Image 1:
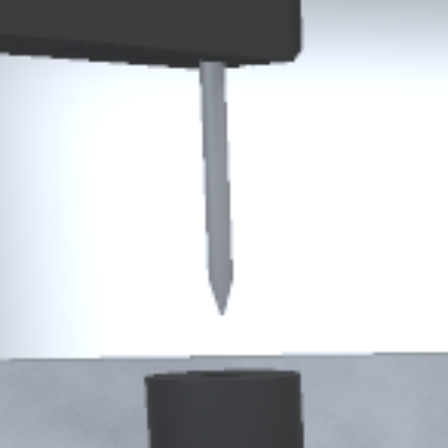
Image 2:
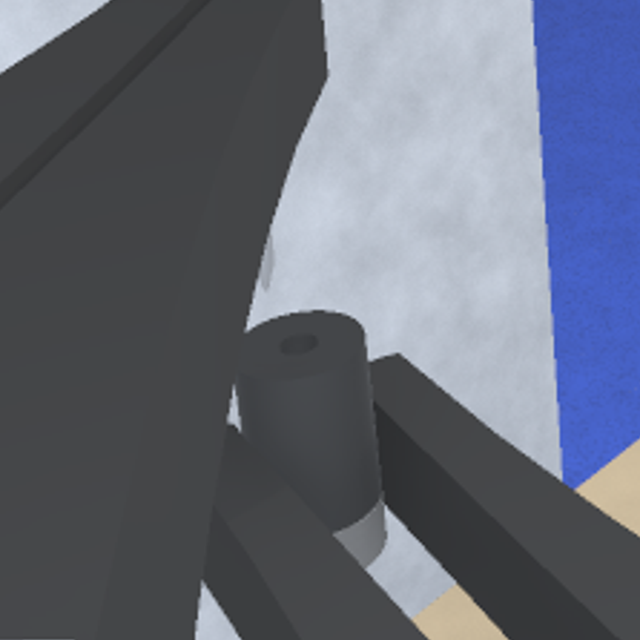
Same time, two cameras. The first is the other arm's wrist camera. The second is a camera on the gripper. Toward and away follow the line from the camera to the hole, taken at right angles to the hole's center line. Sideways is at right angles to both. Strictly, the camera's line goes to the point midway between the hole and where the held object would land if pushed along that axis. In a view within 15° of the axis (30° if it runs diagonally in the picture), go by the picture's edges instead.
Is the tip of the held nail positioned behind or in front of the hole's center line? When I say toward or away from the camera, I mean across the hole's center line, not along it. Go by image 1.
behind
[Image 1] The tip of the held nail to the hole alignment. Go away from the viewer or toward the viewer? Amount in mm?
3.8 mm toward
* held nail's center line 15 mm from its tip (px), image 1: (215, 143)
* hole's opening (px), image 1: (223, 375)
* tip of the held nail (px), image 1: (222, 315)
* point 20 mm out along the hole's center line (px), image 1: (209, 141)
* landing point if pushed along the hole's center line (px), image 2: (272, 334)
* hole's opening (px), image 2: (298, 344)
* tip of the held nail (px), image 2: (266, 291)
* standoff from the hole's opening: 5.0 mm
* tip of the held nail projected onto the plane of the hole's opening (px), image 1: (225, 372)
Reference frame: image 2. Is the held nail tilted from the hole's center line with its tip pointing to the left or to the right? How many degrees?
Hard to tell from this view: somewhere between 10.0° left and 20.0° right. I'd look again from closer, or from another side.
